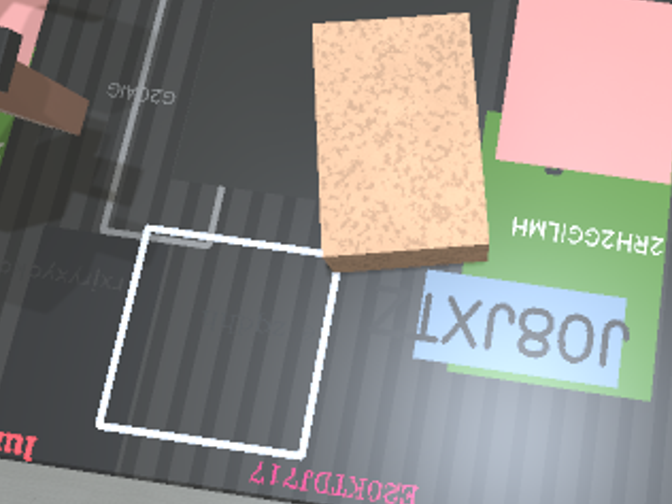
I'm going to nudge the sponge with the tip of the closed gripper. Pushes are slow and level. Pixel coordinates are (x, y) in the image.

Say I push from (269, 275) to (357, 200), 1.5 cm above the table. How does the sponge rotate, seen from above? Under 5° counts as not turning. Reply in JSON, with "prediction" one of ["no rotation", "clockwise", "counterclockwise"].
{"prediction": "counterclockwise"}
